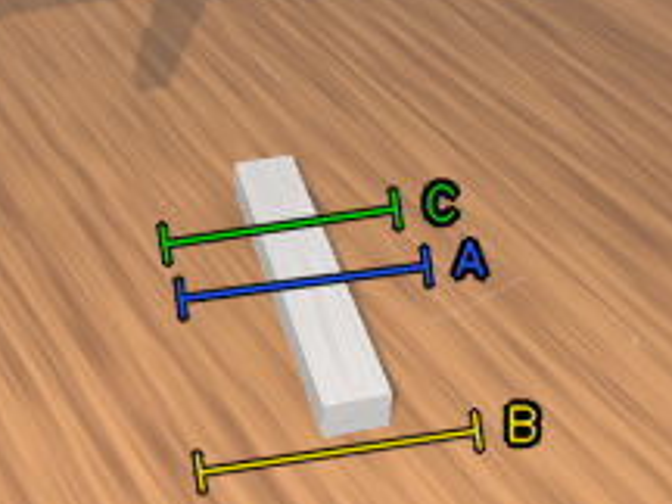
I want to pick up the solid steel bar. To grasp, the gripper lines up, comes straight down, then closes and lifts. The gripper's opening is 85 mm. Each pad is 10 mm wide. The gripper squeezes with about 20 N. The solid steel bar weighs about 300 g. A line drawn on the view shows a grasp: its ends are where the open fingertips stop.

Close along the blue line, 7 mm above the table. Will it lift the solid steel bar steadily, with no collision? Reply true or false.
true
